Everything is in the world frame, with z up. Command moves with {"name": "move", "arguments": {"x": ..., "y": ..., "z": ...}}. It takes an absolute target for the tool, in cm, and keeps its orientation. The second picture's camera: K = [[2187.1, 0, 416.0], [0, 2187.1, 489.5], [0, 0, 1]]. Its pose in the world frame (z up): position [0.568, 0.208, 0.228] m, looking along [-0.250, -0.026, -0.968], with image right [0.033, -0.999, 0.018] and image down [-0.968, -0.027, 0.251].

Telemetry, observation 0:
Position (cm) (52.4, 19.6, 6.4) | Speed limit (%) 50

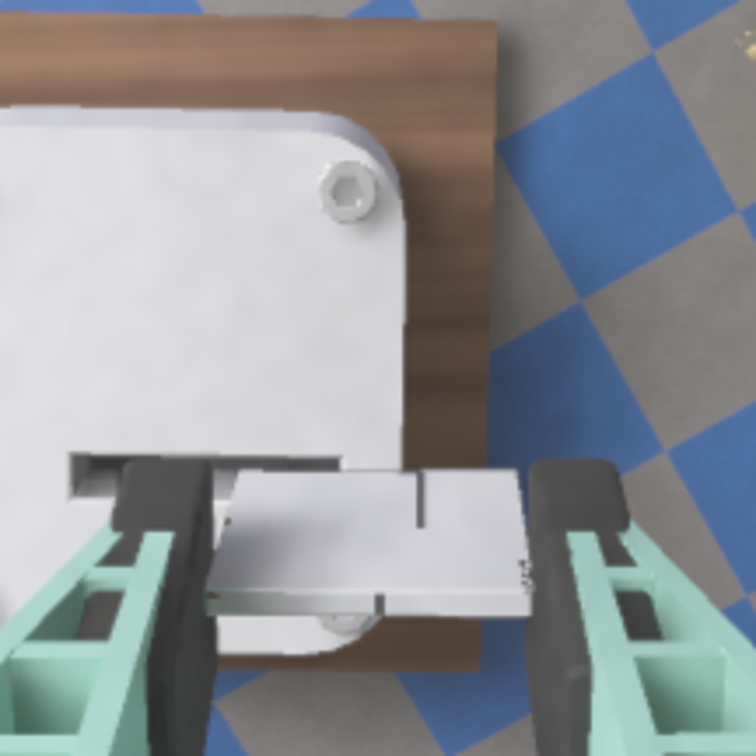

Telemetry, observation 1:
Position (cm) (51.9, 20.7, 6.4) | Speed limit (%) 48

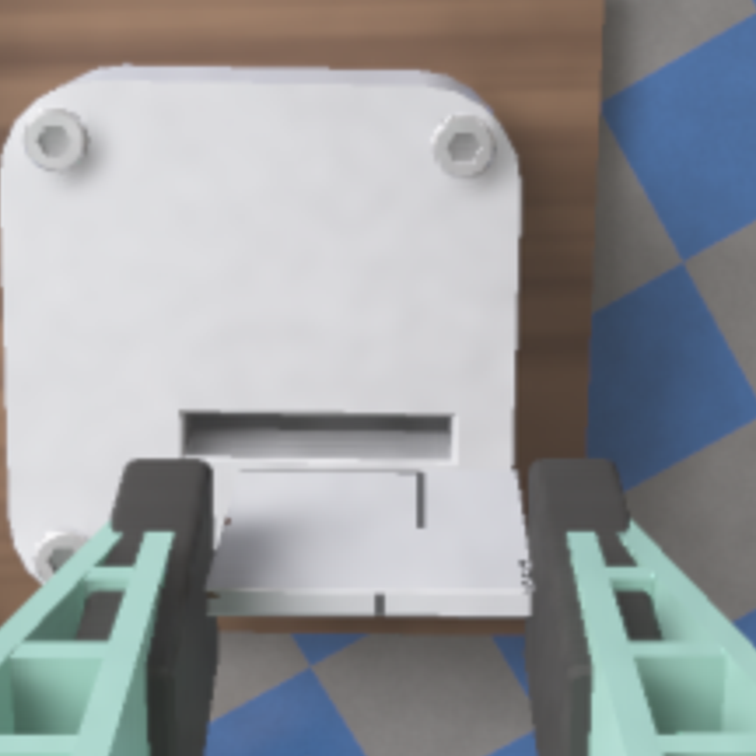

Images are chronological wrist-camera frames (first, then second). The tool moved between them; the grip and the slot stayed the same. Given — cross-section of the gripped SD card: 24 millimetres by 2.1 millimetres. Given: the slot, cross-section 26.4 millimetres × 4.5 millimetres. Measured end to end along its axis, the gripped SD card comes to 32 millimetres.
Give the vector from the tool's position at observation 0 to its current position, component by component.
(-0.5, 1.1, 0.0)

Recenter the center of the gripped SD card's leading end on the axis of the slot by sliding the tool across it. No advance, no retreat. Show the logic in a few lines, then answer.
Now at (51.9, 20.7, 6.4)
Move by (-0.2, 0.6, 0.0)
x: 51.9 - 0.2 = 51.7
y: 20.7 + 0.6 = 21.3
z: 6.4 + 0.0 = 6.4
Answer: {"name": "move", "arguments": {"x": 51.7, "y": 21.3, "z": 6.4}}

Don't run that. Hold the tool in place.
{"name": "move", "arguments": {"x": 51.9, "y": 20.7, "z": 6.4}}
